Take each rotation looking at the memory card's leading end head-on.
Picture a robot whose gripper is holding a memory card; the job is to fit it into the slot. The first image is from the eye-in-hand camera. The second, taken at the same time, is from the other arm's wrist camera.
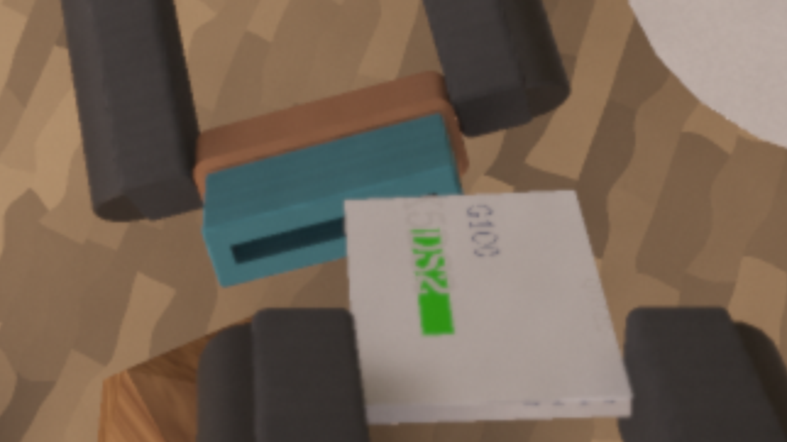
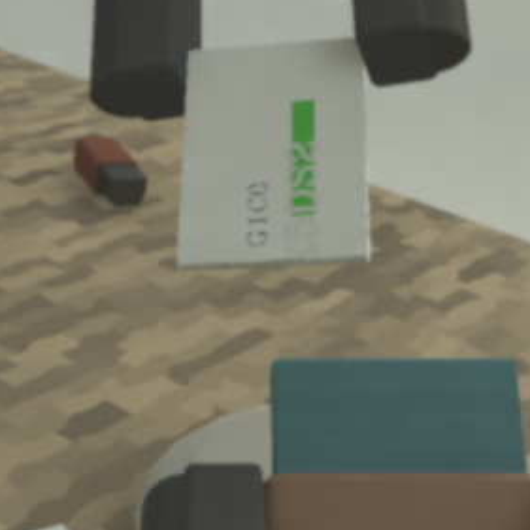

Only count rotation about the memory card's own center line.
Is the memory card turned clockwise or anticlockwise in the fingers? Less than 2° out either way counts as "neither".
Clockwise

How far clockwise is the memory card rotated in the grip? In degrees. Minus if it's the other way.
+4
